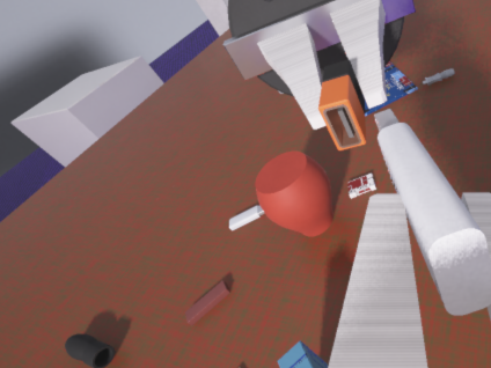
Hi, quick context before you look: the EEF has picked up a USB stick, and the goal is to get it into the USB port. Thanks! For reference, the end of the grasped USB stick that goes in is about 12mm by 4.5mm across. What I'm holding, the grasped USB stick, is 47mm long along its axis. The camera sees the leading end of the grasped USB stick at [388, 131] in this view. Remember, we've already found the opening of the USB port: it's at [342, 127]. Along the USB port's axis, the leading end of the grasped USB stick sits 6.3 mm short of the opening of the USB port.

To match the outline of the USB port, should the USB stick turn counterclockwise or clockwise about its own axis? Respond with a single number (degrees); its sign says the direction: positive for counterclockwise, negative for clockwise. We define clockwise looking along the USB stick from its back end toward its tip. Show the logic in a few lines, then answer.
Across its tip, its midline runs from [380, 134] to [397, 128]
Matched to the USB port, that would run from [380, 135] to [397, 128]
So it's rolled about 1° clockwise
Final answer: 1

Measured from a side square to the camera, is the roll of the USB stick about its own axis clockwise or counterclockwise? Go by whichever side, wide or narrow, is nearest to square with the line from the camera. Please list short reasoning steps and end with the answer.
Across its tip, its midline runs from [380, 134] to [397, 128]
Square to the camera, that would run from [380, 136] to [396, 127]
So it's rolled about 9° clockwise
Final answer: clockwise

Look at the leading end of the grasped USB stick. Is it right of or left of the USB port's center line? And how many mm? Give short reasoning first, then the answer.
Tip at [388, 131], USB port at [342, 127]
Gap along the axis ≈ 6.3 mm
Pushed straight in, it lands at [387, 117]
Its miss has a component of 44.4 px right
Scale that way ≈ 3.71 px/mm
Offset = 44.4 / 3.71 = 12.0 mm
Final answer: 12.0 mm right

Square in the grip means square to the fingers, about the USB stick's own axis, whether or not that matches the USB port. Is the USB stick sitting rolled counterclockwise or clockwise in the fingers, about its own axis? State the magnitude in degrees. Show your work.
Across its tip, its midline runs from [380, 134] to [397, 128]
Square in the fingers, that would run from [379, 132] to [397, 131]
So it's rolled about 18° counterclockwise
Final answer: 18 degrees counterclockwise

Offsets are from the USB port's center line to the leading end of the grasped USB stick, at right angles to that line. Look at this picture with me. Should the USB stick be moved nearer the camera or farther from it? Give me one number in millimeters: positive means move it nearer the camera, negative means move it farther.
-2.9 mm

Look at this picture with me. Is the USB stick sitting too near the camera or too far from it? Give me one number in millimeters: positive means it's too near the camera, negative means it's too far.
+2.9 mm

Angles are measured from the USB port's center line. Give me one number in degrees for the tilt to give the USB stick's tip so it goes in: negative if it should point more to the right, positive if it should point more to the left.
-8°

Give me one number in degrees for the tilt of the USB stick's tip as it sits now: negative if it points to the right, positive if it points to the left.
+8°

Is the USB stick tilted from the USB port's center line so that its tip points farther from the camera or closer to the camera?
farther

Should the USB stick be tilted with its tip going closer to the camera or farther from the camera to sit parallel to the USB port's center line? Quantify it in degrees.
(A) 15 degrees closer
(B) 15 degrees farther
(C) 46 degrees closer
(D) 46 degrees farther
A
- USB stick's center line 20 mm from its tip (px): [409, 171]
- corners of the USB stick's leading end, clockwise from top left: [373, 114], [390, 107], [403, 148], [386, 154]
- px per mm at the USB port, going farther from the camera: 2.9
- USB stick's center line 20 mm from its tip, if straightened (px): [395, 191]
